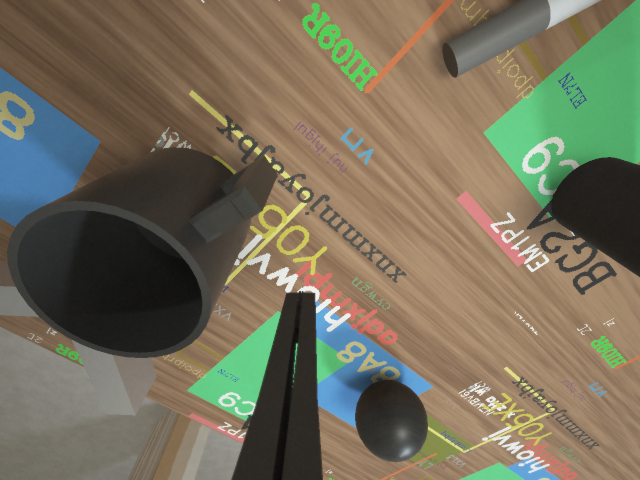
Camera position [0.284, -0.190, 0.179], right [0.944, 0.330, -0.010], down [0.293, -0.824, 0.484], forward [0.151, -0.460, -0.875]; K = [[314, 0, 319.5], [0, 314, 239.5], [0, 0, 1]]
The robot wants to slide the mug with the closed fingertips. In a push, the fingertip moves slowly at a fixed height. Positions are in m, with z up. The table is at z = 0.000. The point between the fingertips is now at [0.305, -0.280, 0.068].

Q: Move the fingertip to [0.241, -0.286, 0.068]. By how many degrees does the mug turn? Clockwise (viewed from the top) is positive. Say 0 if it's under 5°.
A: 0
